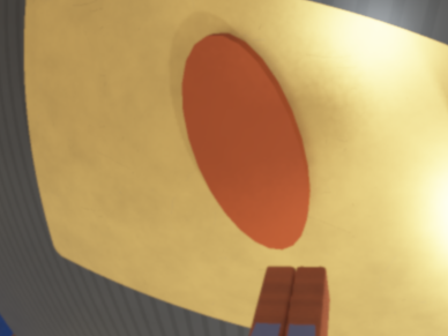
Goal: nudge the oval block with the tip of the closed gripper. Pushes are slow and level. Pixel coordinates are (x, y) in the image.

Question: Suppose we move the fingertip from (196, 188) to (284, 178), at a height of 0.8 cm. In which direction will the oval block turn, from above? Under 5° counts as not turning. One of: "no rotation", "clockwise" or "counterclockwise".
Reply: counterclockwise
